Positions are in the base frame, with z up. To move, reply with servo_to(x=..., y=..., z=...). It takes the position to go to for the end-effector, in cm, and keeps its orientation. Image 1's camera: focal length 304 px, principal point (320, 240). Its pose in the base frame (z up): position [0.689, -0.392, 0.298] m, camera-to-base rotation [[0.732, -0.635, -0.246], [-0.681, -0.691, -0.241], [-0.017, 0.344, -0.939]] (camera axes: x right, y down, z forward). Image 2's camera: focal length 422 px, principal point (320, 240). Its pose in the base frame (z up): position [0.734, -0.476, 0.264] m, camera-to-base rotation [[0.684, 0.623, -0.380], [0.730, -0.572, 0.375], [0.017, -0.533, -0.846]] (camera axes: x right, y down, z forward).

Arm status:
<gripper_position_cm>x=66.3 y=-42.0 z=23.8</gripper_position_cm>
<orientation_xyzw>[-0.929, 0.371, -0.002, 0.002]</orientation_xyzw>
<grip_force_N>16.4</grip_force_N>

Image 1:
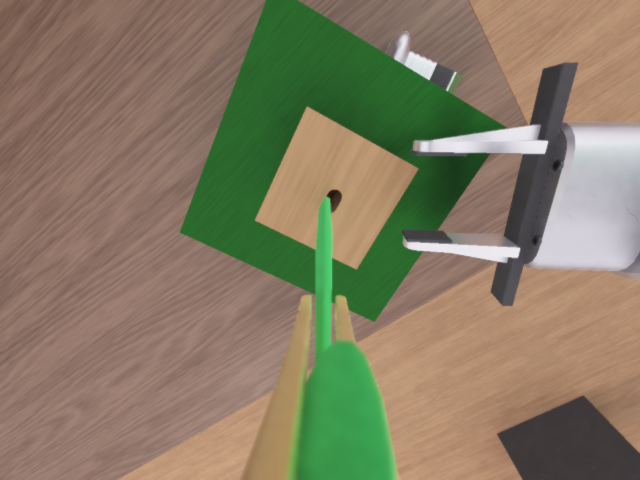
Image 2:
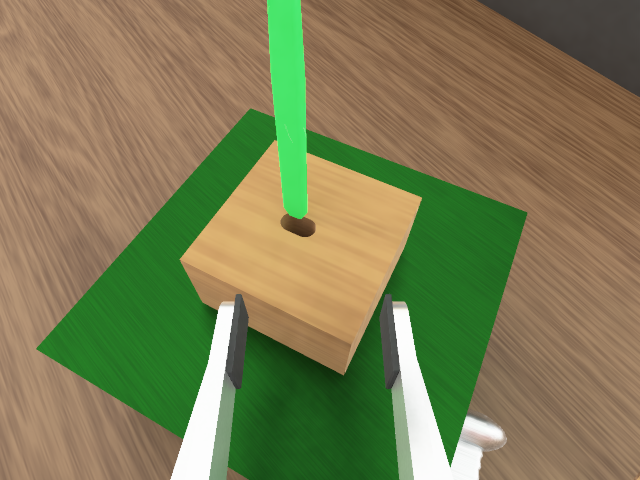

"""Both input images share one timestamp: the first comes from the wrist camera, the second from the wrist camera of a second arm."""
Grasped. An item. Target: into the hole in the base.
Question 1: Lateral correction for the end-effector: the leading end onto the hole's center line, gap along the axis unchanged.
servo_to(x=66.7, y=-42.2, z=23.8)
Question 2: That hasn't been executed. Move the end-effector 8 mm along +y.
servo_to(x=66.3, y=-41.2, z=23.8)
